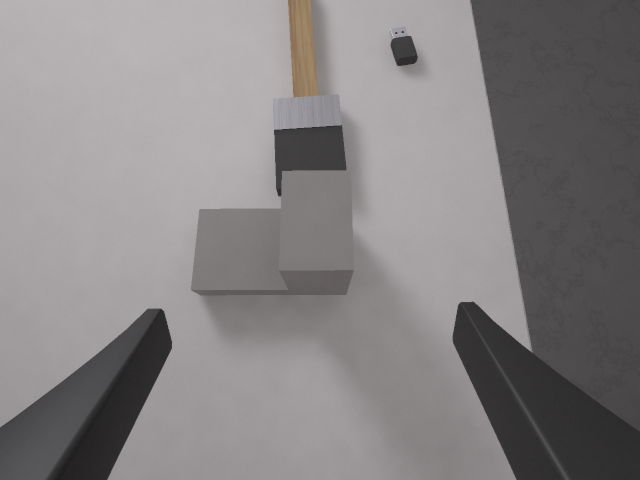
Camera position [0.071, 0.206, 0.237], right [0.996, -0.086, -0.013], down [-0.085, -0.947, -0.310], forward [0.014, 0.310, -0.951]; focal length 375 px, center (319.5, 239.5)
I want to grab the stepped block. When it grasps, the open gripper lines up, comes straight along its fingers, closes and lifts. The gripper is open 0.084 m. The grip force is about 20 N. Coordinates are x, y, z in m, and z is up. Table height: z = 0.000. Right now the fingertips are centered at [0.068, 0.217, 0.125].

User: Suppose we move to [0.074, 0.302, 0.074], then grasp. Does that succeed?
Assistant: No

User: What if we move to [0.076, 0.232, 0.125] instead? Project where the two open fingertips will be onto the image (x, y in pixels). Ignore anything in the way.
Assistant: [195, 277] and [470, 271]

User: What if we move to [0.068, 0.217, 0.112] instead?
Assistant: [184, 330] and [441, 325]

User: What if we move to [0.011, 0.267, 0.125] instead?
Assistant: [2, 189] and [254, 183]

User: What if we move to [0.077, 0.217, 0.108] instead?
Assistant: [214, 329] and [463, 324]
